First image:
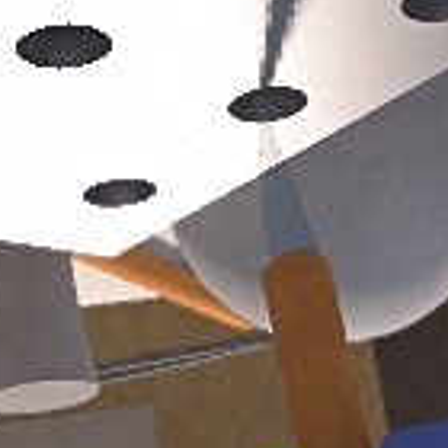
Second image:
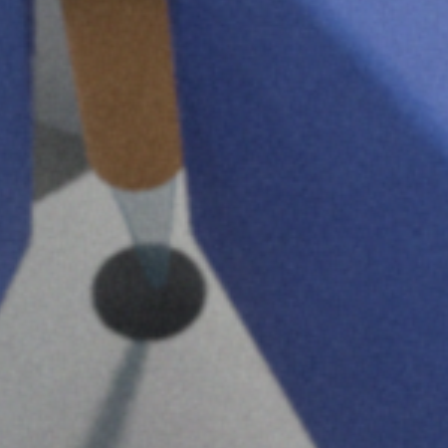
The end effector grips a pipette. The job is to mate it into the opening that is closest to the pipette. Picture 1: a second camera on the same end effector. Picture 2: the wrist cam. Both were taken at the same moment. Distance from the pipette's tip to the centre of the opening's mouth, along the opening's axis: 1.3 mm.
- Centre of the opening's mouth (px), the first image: [267, 105]
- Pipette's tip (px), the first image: [262, 118]
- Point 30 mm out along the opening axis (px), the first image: [317, 397]
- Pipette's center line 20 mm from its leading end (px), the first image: [303, 304]
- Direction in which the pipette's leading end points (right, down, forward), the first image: [-0.25, -0.90, 0.35]
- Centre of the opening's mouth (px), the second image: [148, 291]
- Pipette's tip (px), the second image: [158, 281]
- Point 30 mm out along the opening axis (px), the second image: [133, 13]
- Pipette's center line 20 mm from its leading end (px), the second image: [133, 116]
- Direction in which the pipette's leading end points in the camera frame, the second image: [0.08, 0.65, 0.76]
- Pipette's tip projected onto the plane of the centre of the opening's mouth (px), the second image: [158, 291]
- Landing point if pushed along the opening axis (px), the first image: [261, 106]
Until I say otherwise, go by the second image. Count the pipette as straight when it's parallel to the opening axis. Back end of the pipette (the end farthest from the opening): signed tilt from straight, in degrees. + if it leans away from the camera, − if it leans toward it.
-3°
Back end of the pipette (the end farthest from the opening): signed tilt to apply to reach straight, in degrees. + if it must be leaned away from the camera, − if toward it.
3°
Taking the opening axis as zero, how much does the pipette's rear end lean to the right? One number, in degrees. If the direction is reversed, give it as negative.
-3
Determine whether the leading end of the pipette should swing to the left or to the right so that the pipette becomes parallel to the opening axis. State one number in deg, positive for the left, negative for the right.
3
